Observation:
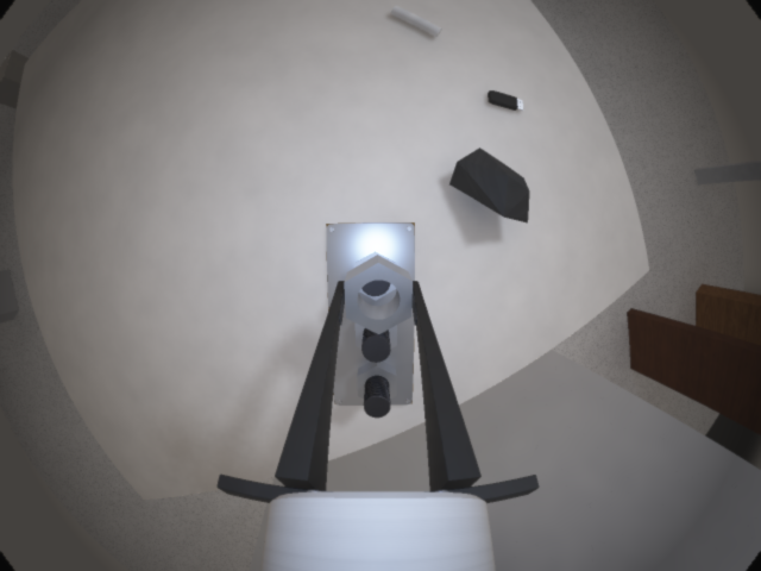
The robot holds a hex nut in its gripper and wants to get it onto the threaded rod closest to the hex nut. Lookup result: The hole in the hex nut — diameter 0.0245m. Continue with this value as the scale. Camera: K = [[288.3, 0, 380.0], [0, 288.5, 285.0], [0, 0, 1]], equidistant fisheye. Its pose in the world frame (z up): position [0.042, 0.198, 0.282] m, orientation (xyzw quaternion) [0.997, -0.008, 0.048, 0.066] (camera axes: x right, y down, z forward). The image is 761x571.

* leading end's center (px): (377, 288)
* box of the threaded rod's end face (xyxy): [360, 267, 389, 295]
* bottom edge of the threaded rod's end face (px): (375, 295)
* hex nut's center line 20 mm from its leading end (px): (378, 300)
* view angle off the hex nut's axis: 19.6°
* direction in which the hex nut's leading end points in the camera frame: [-0.04, -0.32, 0.95]
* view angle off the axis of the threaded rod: 6.9°
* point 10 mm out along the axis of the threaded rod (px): (375, 283)

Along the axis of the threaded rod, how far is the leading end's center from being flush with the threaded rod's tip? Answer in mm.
Unclear from nearly end-on: probably 30 to 53 mm. A look from the side would settle it.
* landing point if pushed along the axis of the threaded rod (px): (377, 282)

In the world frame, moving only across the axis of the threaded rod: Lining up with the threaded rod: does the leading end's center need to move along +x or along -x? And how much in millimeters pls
-x, 2 mm

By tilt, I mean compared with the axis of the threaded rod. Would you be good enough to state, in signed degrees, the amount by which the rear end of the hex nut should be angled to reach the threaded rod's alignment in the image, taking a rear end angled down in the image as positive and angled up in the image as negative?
-11.3°

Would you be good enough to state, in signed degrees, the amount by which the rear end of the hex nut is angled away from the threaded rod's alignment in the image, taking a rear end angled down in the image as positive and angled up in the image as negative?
+11.3°

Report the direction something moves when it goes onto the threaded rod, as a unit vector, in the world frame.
[0.08, 0.00, -1.00]

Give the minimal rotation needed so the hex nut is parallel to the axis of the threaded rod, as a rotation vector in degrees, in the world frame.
[-11, -1, -1]
